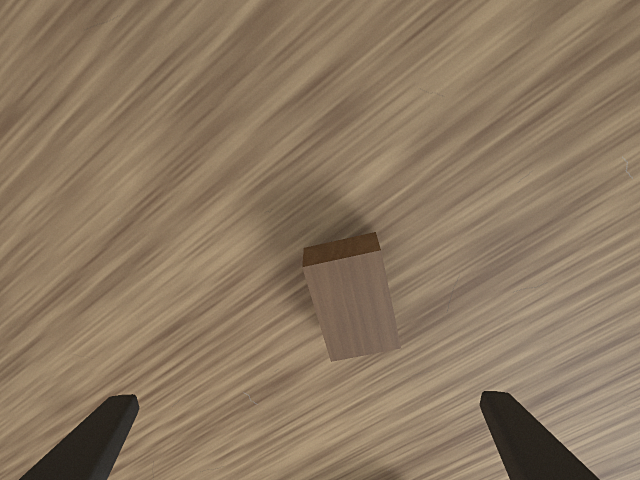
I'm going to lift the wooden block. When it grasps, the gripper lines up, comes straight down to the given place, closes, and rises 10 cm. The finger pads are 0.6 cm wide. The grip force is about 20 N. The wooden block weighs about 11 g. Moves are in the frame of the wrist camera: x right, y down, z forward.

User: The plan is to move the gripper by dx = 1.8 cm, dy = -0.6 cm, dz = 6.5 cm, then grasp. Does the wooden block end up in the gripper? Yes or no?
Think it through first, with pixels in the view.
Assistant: Open fingertips: (258, 320) and (463, 318)
Their height above the table: 0.9 cm
Way in: clear.
The fingers overlap it by 0.6 cm from their tips.
Width at the pads: 2.8 cm
Once gripped, the pads press on it about 15° from head-on.
Weight: about 11 g
Center of mass: (352, 298), 0.9 cm horizontally from the middle of where it's gripped
The pads can hold that.
Answer: Yes

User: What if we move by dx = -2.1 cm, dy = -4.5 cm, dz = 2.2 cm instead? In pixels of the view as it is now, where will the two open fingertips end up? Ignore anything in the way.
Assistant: (99, 213) and (377, 209)

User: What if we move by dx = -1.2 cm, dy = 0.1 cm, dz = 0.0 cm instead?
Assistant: (85, 406) and (428, 403)

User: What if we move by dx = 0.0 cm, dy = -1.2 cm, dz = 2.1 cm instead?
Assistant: (170, 330) and (451, 327)

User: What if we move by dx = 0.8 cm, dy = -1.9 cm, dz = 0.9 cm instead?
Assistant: (182, 314) and (497, 310)

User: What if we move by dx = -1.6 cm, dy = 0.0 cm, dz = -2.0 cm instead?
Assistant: (1, 444) and (432, 440)

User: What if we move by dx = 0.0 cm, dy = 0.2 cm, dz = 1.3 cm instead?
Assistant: (160, 391) and (460, 388)
